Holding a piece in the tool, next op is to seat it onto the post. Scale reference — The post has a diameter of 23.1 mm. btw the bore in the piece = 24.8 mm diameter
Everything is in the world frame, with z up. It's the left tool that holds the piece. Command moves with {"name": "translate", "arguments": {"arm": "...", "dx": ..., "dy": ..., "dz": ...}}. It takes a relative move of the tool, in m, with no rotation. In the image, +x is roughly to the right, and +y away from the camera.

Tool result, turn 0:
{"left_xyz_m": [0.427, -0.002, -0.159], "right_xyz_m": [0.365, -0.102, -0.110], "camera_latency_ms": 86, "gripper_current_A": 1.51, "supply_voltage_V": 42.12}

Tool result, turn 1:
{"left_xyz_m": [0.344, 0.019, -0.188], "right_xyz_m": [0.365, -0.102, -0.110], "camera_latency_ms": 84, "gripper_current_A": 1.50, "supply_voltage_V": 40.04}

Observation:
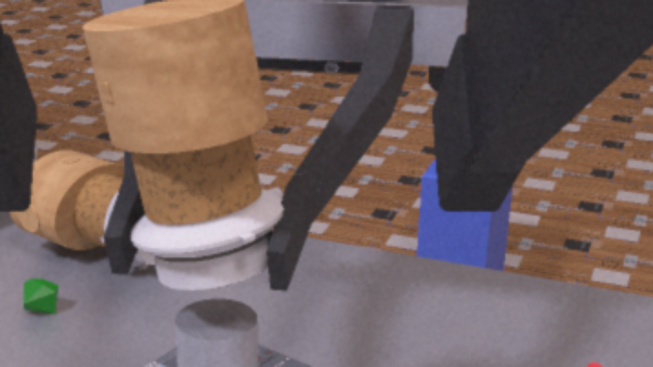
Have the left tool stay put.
{"name": "translate", "arguments": {"arm": "left", "dx": 0.000, "dy": 0.000, "dz": 0.000}}
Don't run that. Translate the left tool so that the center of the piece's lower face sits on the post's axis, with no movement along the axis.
{"name": "translate", "arguments": {"arm": "left", "dx": -0.001, "dy": -0.003, "dz": 0.000}}
